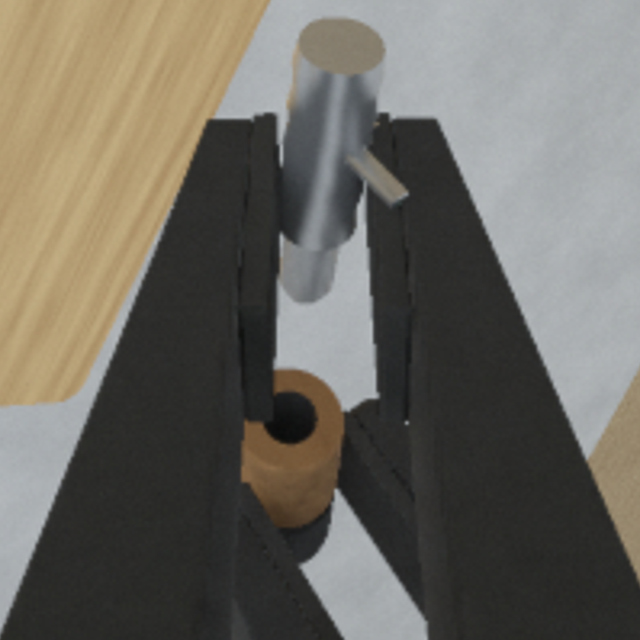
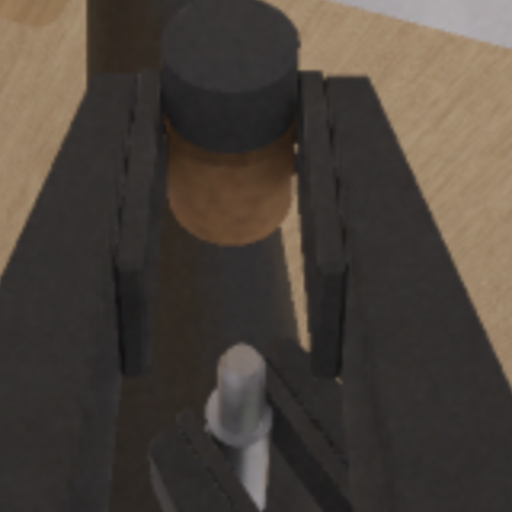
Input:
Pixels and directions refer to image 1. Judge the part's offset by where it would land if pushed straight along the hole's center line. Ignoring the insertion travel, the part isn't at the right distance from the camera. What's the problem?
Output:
It's too close to the camera.

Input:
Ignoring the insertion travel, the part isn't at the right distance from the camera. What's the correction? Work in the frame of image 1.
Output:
Move it farther from the camera.

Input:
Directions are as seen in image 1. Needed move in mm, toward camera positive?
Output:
-2.5 mm

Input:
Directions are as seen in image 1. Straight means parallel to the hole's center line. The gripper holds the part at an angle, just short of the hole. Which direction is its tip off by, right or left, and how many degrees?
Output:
Left, 2 degrees

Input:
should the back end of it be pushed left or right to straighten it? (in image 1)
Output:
left
